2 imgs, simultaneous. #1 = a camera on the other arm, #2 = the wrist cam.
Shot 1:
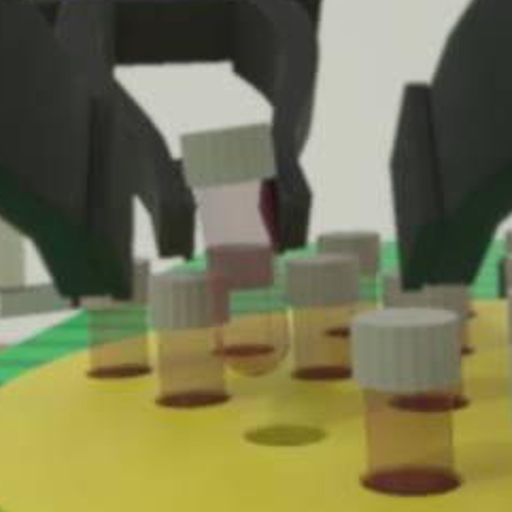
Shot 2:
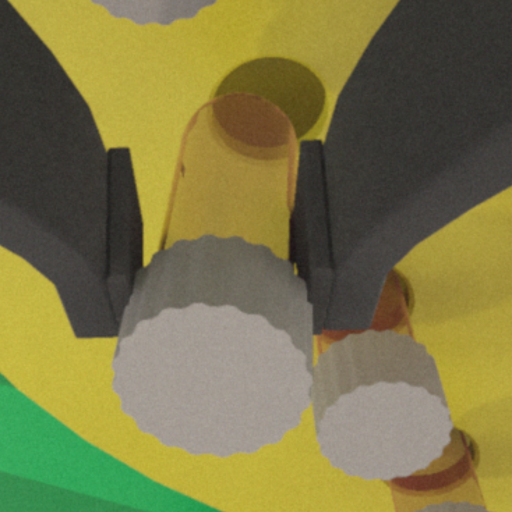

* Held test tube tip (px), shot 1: [258, 374]
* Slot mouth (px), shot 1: [286, 433]
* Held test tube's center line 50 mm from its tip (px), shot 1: [227, 152]
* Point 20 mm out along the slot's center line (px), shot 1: [282, 342]
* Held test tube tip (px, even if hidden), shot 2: [242, 124]
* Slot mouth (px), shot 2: [270, 112]
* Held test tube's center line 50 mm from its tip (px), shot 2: [215, 348]
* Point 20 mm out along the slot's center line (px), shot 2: [279, 178]
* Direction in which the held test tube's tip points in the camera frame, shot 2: [0.10, -0.52, 0.85]
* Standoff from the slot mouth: 12.4 mm
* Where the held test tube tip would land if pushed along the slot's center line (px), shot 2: [238, 85]
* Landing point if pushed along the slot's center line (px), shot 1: [261, 429]

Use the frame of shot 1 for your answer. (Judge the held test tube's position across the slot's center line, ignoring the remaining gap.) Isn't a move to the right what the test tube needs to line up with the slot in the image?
Yes

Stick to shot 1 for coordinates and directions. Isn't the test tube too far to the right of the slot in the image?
No

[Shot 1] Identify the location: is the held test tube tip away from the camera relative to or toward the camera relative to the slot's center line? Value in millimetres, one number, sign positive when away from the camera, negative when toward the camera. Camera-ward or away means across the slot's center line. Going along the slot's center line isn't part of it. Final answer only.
3.7

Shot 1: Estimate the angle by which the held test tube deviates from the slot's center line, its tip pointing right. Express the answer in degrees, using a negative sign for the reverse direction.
5.4

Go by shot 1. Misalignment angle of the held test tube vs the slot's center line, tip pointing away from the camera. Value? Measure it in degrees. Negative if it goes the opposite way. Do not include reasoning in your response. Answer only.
0.8

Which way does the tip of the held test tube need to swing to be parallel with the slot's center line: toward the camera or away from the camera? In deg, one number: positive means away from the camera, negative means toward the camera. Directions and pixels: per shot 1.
-0.8

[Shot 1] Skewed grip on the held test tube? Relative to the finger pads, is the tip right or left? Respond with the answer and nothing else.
Right
